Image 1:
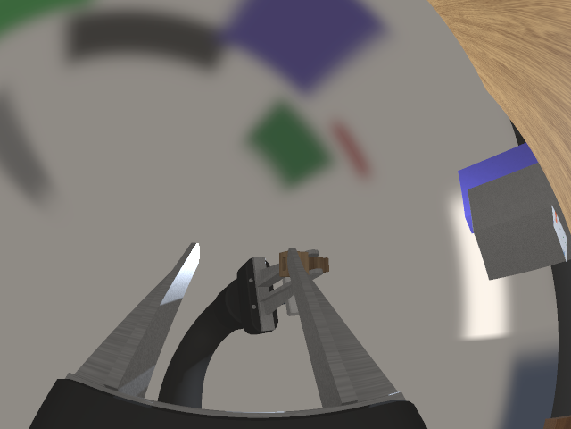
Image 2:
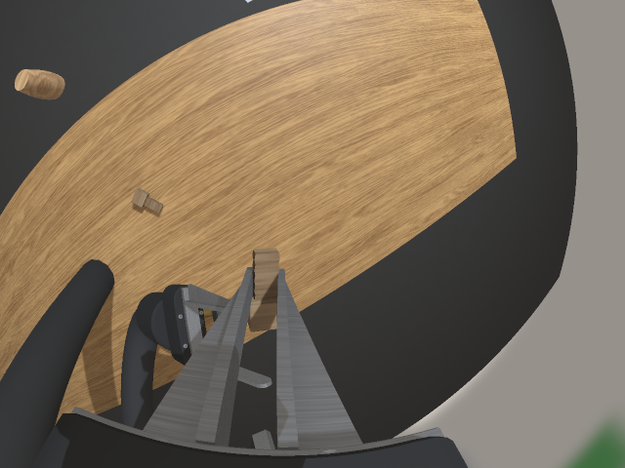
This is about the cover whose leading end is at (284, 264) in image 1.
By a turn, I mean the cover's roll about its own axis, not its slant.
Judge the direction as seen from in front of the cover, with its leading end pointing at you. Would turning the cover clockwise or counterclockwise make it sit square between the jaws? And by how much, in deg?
counterclockwise, 15.4°

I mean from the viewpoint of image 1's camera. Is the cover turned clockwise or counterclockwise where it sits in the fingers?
clockwise
